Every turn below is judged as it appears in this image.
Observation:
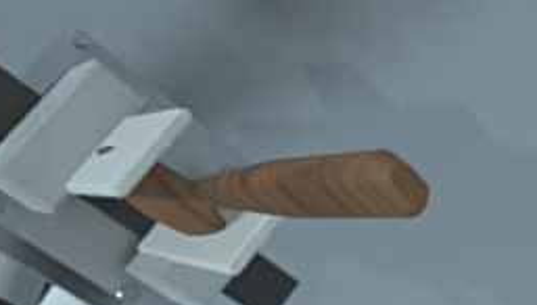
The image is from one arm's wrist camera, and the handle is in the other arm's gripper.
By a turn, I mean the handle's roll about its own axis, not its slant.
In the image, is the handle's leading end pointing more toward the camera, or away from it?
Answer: toward

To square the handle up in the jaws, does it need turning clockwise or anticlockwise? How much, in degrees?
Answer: anticlockwise, 4 deg
